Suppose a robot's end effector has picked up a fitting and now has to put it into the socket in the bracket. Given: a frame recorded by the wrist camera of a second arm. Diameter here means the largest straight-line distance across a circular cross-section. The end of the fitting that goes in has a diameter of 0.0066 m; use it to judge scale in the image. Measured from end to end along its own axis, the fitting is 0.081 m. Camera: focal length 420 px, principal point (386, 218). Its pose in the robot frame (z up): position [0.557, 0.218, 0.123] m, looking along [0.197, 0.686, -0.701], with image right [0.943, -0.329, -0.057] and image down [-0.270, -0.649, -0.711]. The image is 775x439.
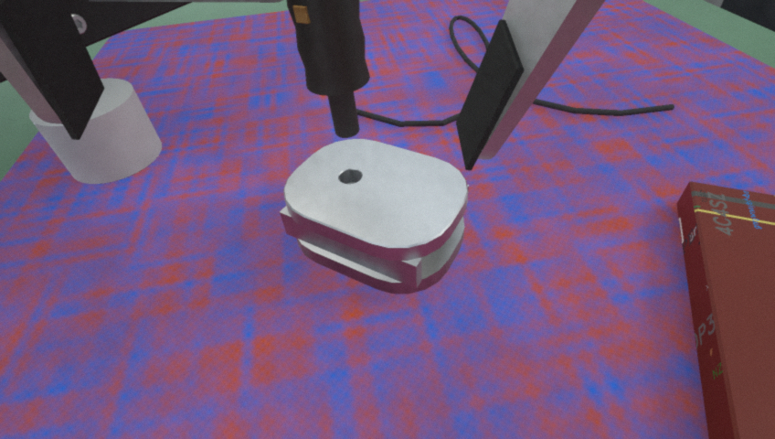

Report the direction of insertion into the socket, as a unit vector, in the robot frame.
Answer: [0.00, 0.00, -1.00]
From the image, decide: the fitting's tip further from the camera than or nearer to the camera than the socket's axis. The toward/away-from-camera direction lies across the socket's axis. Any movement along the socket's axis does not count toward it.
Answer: nearer
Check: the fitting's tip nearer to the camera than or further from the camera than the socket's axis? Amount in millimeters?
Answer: nearer, 0.9 mm
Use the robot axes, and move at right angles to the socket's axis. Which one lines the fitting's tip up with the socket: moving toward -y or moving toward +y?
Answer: +y
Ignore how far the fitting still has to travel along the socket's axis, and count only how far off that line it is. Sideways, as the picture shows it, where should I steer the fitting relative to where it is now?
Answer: Further left
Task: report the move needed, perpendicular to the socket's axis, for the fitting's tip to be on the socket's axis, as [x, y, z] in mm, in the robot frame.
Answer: [-0.8, 1.1, 0.0]
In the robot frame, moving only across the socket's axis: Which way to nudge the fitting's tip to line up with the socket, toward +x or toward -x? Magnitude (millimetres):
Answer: -x, 0.8 mm
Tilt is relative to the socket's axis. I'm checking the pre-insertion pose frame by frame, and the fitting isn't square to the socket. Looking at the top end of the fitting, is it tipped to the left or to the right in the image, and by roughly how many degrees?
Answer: To the left, about 2.0°
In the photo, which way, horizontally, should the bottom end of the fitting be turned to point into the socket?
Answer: Left
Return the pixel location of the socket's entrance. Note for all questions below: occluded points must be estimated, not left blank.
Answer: (350, 176)
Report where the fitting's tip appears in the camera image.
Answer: (347, 131)
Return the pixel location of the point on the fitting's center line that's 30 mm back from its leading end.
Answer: (325, 13)
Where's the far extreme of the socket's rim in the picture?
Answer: (349, 169)
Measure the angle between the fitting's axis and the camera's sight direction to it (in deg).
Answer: 58.9°
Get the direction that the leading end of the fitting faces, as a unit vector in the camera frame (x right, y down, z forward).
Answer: [0.10, 0.72, 0.69]
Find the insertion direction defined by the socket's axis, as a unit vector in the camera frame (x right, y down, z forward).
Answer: [0.06, 0.71, 0.70]
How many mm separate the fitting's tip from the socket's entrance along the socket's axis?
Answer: 15.8 mm
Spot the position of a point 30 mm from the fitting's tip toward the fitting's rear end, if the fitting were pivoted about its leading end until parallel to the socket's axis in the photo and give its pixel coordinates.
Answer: (330, 13)
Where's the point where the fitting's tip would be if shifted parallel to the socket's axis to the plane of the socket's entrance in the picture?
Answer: (354, 177)
